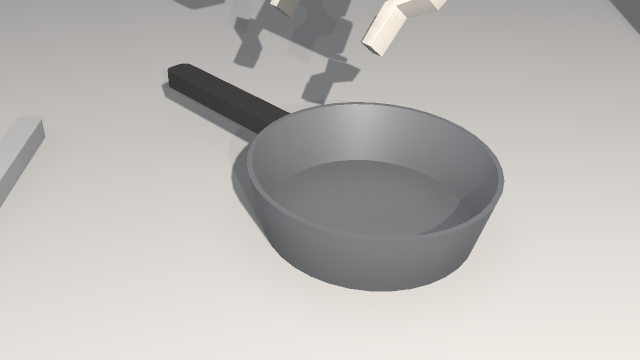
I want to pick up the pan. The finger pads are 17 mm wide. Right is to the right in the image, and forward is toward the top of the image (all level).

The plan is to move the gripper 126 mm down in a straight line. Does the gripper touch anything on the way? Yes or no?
Yes
